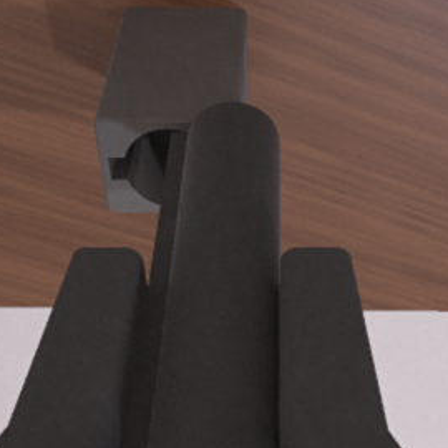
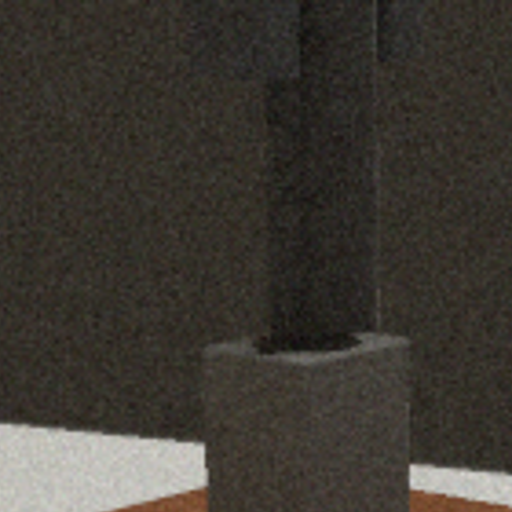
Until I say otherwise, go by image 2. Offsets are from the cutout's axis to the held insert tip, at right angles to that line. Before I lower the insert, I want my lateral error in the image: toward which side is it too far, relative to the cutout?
The right.

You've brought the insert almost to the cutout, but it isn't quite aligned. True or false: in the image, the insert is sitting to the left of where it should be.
False

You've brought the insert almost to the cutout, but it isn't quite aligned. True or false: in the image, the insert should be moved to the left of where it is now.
True

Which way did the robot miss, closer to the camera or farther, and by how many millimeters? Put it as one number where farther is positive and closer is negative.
+9.1 mm
